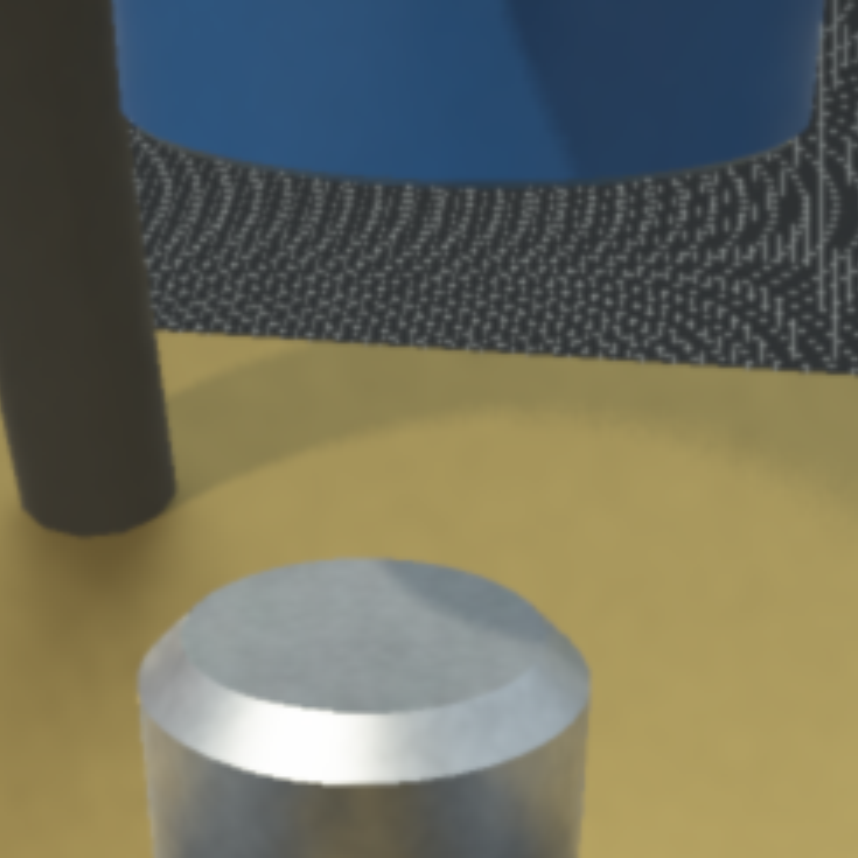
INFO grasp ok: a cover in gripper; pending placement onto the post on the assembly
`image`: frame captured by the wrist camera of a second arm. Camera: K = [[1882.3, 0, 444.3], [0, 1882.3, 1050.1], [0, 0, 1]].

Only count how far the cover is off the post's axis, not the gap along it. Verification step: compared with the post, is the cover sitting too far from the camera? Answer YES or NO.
YES
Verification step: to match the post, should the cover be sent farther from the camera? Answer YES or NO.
NO
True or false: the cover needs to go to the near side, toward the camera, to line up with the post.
True
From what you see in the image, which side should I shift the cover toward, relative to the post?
The left
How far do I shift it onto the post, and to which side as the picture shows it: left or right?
4.0 mm to the left
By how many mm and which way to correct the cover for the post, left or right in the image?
4.0 mm left
